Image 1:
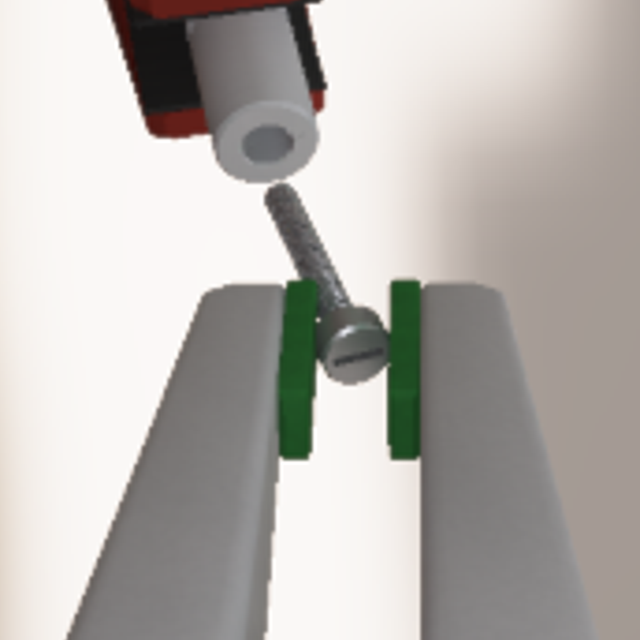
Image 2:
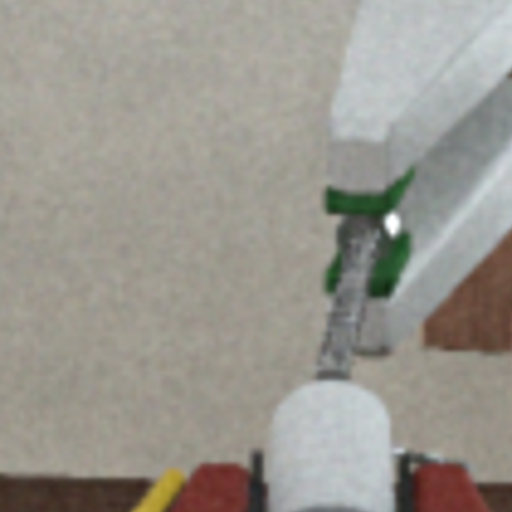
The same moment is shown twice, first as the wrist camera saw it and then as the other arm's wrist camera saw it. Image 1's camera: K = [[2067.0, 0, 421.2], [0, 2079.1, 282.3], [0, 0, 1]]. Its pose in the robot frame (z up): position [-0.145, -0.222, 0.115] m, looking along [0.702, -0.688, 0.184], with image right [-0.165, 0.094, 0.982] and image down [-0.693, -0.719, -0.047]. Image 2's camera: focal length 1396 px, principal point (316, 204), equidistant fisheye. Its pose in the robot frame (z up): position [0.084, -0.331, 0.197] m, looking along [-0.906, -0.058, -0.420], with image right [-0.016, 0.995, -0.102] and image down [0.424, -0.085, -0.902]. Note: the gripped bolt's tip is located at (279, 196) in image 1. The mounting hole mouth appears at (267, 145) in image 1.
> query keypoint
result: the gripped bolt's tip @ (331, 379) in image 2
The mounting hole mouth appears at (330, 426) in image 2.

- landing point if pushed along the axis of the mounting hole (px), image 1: (267, 145)
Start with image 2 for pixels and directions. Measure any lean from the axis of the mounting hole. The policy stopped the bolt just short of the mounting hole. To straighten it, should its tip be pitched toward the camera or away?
Its tip should be pitched toward the camera.
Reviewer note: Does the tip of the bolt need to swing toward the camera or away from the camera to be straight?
The tip needs to swing 6° toward the camera.
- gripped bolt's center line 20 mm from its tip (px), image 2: (364, 242)
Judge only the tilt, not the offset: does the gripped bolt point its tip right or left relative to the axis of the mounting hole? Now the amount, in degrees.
left, 9°
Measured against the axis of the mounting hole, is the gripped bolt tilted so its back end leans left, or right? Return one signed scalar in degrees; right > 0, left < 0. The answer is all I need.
9
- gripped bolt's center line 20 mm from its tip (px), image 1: (346, 331)
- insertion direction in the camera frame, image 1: [-0.21, -0.69, 0.69]
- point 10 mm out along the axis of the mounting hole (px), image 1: (286, 223)
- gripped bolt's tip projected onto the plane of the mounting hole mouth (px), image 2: (330, 426)
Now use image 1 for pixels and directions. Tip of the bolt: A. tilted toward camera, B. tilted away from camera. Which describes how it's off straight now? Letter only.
B
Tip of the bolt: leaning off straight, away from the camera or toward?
Away
